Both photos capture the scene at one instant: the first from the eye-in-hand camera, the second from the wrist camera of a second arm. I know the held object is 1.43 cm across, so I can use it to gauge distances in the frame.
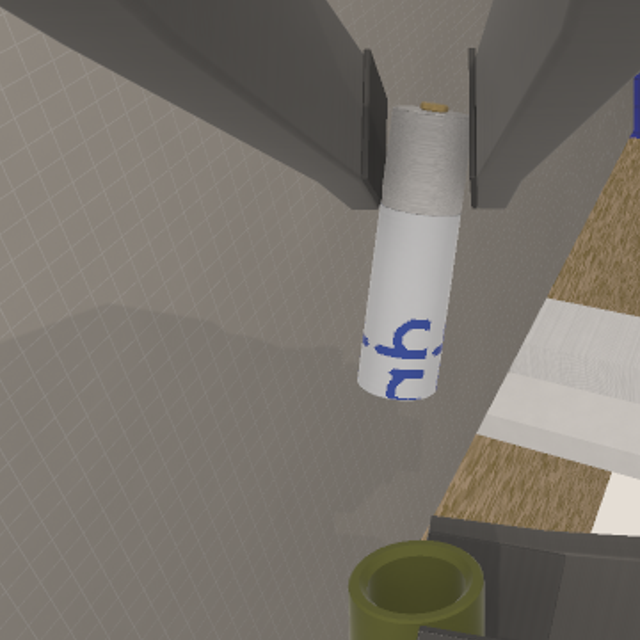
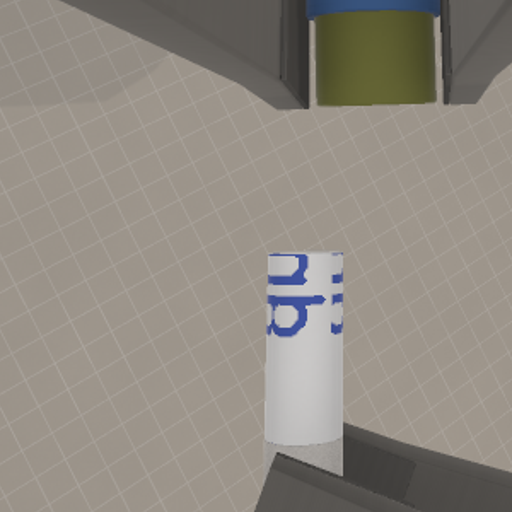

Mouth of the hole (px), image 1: (416, 577)
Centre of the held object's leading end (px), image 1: (396, 385)
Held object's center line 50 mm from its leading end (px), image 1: (433, 110)
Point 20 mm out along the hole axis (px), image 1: (413, 463)
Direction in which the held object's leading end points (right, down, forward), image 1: [-0.14, 0.98, 0.12]
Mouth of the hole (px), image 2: (376, 105)
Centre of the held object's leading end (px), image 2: (306, 251)
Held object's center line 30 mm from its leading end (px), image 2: (303, 419)
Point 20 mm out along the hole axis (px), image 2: (379, 212)
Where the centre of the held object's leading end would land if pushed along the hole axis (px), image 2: (303, 107)
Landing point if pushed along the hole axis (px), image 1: (400, 528)
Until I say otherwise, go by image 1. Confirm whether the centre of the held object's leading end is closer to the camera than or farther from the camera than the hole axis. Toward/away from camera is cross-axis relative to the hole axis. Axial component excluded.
Farther
